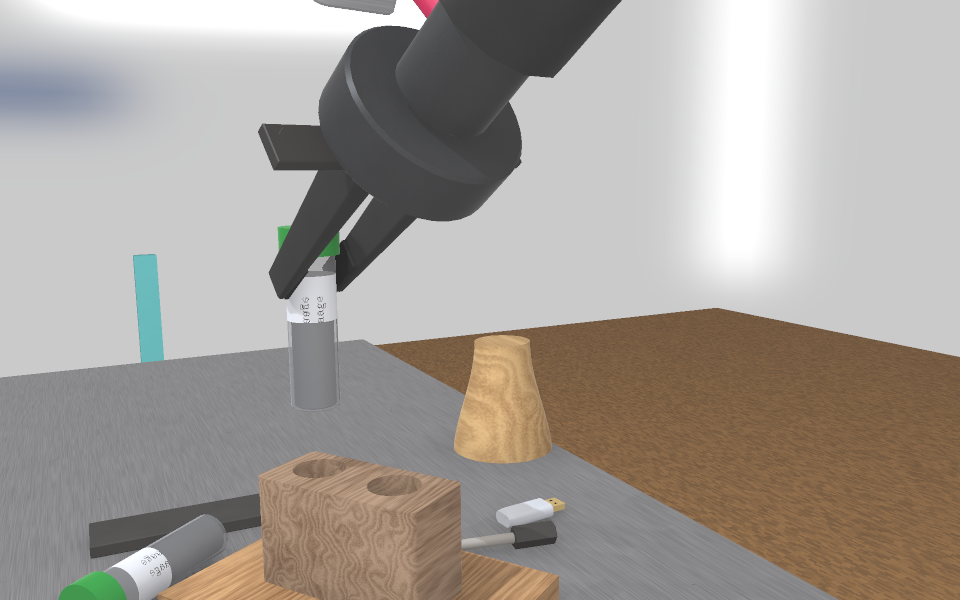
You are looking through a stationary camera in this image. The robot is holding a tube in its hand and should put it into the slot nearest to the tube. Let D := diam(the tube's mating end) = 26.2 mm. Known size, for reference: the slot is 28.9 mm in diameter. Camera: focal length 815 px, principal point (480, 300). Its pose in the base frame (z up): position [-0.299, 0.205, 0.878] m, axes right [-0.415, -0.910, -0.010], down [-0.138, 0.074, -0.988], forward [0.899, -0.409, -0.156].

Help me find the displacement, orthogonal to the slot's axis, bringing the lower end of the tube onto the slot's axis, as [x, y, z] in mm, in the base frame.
[0.2, -0.4, 0.0]

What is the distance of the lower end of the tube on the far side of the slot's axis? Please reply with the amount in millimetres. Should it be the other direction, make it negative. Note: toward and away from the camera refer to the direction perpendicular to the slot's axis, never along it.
-0.3

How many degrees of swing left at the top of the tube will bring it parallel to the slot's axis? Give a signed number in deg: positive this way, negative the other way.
0.0

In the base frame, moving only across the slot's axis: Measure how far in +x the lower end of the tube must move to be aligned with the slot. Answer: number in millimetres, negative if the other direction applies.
0.2

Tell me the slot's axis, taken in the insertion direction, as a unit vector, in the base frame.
[0.00, 0.00, -1.00]

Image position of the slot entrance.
(319, 468)

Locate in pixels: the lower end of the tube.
(316, 405)

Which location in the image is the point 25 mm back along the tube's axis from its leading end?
(314, 360)

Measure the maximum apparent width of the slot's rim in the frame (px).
53

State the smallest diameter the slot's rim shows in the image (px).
18

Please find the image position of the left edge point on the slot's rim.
(292, 470)

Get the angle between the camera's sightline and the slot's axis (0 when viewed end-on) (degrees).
69.8

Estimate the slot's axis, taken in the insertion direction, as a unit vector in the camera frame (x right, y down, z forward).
[0.01, 0.99, 0.16]

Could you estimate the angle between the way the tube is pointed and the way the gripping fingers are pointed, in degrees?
52.9

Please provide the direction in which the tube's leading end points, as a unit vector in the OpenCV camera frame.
[0.01, 0.99, 0.16]

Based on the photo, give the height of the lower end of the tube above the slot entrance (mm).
35.4

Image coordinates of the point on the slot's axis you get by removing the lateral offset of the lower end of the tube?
(316, 405)

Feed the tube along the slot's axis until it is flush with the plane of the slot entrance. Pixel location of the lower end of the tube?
(318, 468)

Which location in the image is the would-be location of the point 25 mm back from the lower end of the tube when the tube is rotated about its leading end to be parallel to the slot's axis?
(314, 360)
